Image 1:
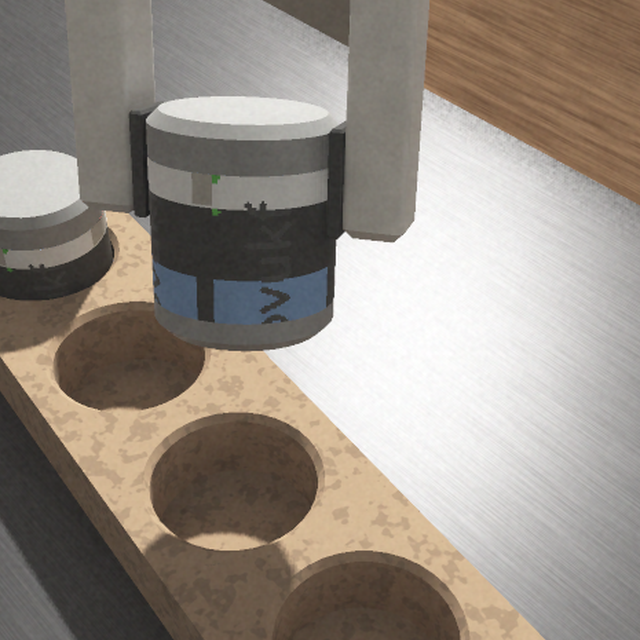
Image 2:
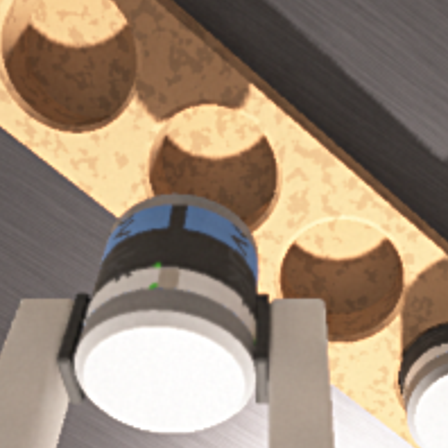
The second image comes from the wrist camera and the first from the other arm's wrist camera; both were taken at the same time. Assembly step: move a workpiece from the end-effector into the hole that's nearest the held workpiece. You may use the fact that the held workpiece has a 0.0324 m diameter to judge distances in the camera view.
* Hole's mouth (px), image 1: (234, 477)
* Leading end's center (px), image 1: (245, 321)
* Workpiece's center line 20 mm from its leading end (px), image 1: (244, 214)
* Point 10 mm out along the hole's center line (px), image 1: (231, 444)
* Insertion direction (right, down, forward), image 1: [-0.05, 0.70, 0.71]
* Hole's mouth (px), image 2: (211, 174)
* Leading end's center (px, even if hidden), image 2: (184, 252)
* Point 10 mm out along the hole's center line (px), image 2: (204, 183)
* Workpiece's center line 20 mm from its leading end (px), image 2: (175, 315)
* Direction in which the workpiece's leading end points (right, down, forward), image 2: [0.00, -0.71, 0.71]
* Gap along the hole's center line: 3.36 cm
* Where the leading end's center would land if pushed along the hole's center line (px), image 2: (210, 211)
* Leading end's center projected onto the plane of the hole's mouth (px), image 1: (251, 444)
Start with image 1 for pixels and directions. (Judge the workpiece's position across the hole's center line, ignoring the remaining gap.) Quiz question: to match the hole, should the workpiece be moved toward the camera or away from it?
Toward it
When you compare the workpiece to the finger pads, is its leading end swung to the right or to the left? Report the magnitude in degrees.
0 deg
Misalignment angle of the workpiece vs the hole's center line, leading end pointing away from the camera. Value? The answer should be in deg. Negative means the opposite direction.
-20
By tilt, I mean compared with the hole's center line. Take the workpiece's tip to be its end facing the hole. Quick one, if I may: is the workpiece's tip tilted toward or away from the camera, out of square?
Toward
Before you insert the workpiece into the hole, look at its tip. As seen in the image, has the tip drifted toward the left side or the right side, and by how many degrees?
The left side, 3 degrees
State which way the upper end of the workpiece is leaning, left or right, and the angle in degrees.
Right, 3 degrees
